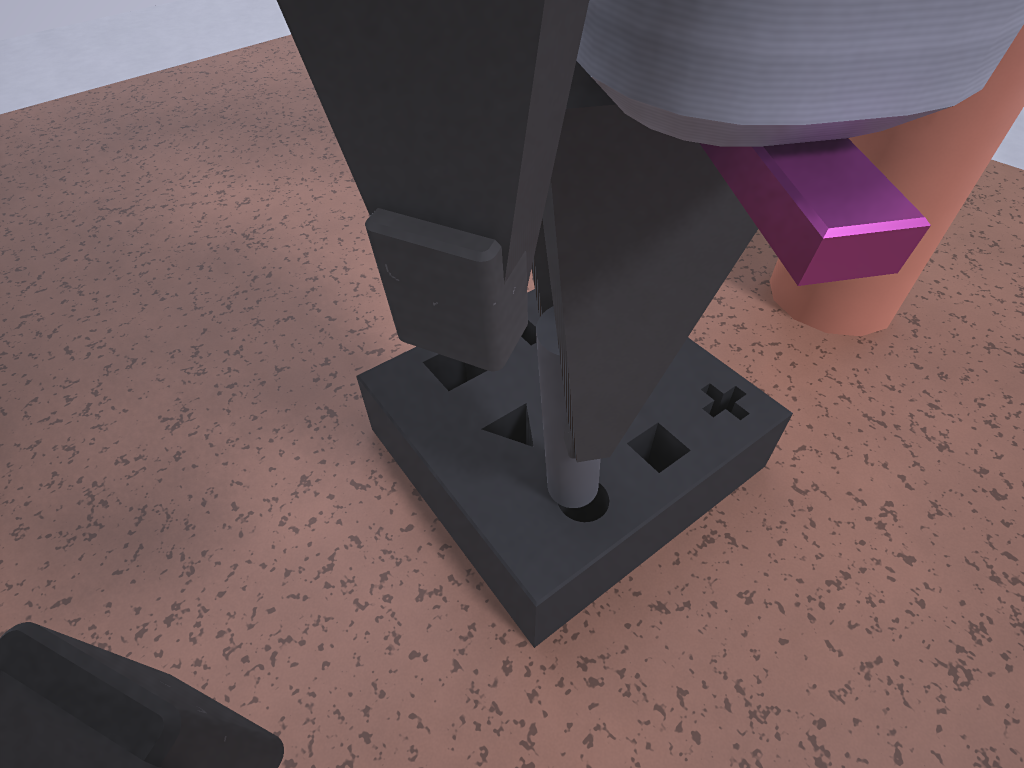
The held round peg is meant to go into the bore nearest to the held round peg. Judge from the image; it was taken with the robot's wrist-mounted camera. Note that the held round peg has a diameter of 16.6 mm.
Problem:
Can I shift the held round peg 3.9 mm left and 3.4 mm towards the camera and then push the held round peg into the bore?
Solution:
No. That move goes the wrong way. Tilt the held round peg's upper end 3° right and 6° away from the camera, pivoting on its tip. Shift the held round peg 3.9 mm right and 3.4 mm towards the camera. Then push it straight in.
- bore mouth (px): (583, 499)
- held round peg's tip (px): (572, 484)
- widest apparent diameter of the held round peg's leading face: 51 px
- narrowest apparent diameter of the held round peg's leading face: 45 px
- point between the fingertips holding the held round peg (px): (575, 406)
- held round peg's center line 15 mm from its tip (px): (572, 462)
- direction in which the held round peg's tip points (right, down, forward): [0.08, 0.59, 0.80]
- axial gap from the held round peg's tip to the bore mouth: 2.2 mm
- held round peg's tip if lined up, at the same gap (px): (583, 495)
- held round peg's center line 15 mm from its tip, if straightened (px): (575, 457)
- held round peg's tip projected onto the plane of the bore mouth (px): (572, 488)
